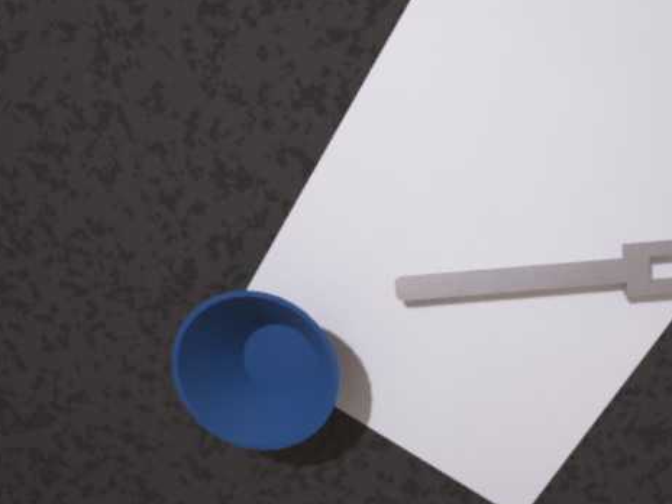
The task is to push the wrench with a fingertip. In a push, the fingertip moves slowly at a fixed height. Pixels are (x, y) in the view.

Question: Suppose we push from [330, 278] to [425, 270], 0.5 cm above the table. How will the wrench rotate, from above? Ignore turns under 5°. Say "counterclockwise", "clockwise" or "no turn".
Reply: no turn
